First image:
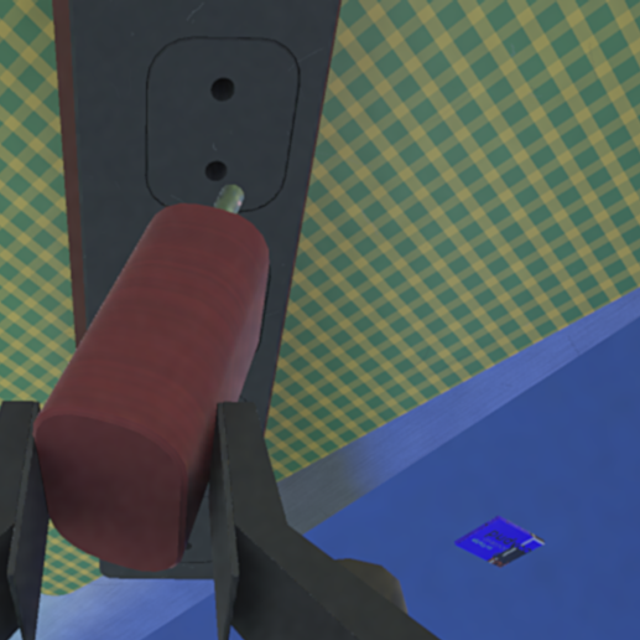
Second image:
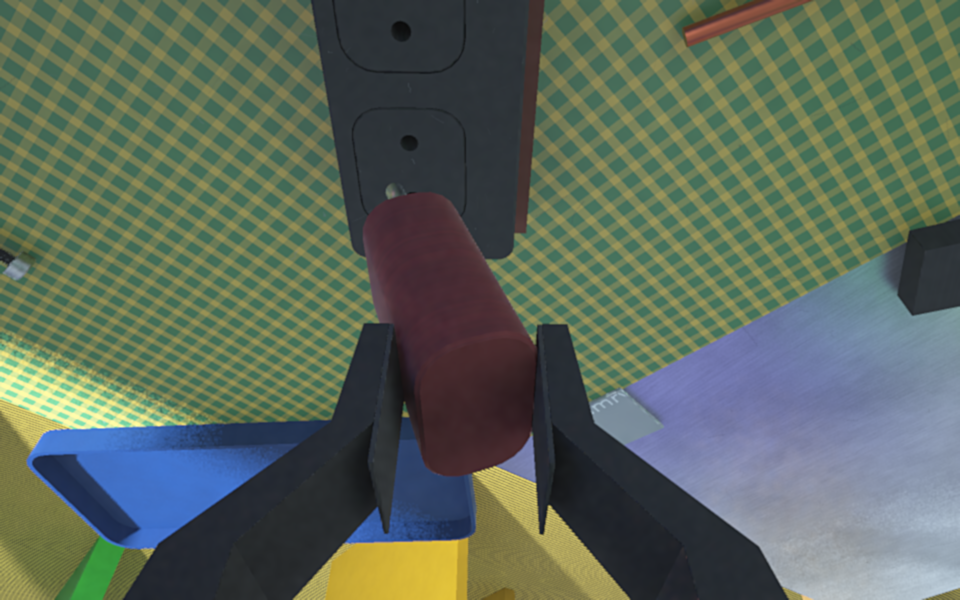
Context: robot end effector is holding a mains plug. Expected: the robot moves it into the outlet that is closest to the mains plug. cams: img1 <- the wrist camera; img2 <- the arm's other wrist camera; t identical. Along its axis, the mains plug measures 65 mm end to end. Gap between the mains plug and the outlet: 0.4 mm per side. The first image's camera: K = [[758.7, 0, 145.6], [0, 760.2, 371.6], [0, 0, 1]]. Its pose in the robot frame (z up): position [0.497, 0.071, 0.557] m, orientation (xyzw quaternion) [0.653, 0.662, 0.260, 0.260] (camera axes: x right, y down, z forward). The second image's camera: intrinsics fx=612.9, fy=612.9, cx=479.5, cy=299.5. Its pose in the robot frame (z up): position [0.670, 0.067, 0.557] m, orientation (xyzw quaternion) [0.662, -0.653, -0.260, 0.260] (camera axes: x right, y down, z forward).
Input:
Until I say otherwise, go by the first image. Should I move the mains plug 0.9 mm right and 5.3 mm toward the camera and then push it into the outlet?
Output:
No. Swing the mains plug's tail end 19.2° right, pivoting on its tip. Then make that move, and guide it straight in.
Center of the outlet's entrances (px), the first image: x=219, y=131
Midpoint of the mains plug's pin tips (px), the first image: x=229, y=235
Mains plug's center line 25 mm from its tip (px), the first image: x=191, y=318
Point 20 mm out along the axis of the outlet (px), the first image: x=225, y=176
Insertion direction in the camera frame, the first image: [0.01, -0.68, 0.73]
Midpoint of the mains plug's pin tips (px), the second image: x=397, y=223
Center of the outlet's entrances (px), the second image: x=411, y=172
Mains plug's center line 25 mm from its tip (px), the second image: x=422, y=281
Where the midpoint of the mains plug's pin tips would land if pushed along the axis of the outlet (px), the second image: x=409, y=155
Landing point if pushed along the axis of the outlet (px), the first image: x=218, y=154

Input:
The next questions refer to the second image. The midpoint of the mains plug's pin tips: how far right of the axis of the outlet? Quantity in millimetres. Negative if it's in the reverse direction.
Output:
-1.3

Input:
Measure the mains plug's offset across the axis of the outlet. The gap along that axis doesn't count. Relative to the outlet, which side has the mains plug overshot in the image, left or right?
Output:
Left
